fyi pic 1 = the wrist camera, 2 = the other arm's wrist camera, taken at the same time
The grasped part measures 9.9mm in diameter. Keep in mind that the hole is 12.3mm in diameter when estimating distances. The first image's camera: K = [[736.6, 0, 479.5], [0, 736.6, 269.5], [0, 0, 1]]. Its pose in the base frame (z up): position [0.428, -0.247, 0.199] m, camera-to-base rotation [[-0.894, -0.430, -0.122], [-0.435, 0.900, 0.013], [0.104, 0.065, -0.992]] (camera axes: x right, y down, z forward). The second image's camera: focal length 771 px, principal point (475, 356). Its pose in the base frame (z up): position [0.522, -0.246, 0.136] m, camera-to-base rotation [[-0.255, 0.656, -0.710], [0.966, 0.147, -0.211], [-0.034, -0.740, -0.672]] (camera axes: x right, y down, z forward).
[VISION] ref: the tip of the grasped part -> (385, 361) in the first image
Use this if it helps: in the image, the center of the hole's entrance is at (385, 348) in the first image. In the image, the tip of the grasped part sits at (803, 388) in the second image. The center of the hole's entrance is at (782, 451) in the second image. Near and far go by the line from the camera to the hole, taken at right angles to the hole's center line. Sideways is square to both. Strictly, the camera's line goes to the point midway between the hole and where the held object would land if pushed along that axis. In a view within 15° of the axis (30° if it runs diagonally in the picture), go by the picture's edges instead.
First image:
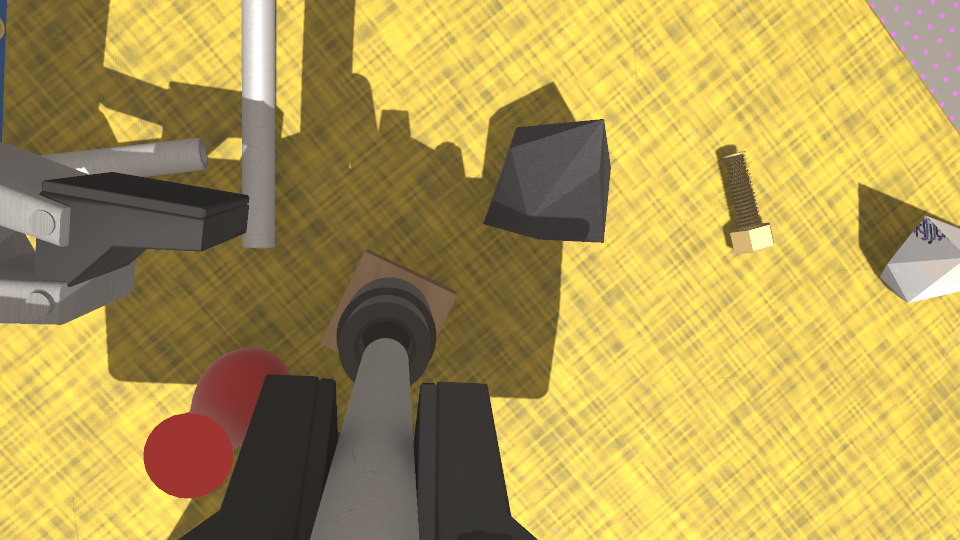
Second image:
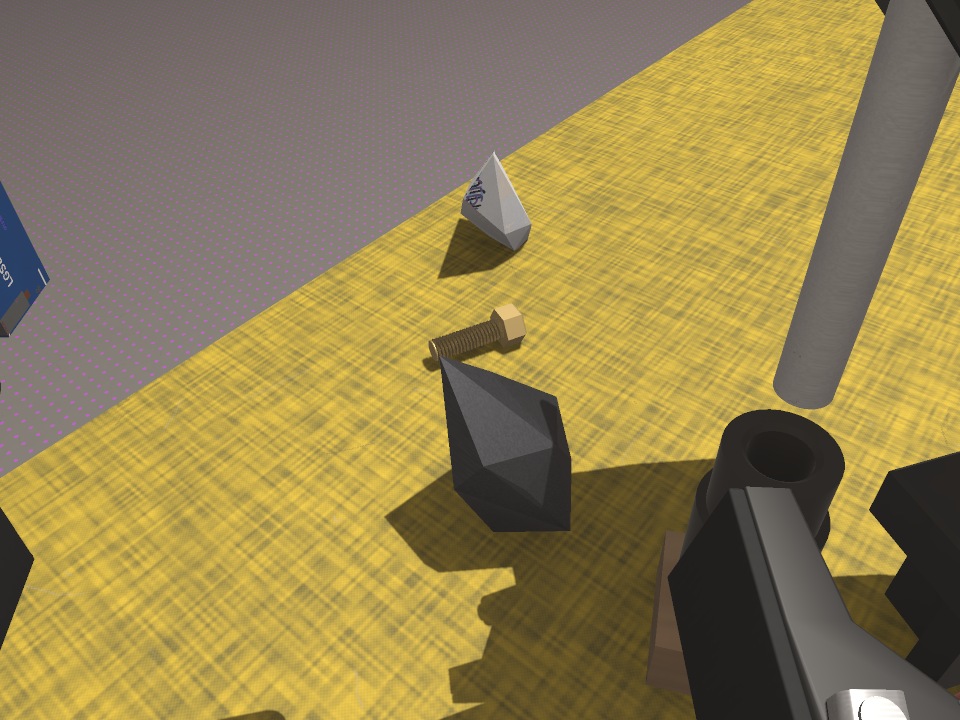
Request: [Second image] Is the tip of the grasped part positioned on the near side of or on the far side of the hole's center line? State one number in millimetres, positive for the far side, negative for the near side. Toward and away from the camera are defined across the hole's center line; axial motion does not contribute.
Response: 0
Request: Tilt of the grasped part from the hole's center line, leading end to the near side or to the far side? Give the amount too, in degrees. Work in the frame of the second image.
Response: 0.0°
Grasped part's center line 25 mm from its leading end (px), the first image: (382, 386)
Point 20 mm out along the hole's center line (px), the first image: (382, 364)
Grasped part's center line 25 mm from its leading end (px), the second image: (844, 268)
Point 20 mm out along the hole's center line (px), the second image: (809, 373)
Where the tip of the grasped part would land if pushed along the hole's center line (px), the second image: (781, 450)
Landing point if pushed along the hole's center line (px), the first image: (386, 348)
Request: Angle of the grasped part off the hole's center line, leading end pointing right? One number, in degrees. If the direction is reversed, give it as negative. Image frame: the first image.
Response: -0.2
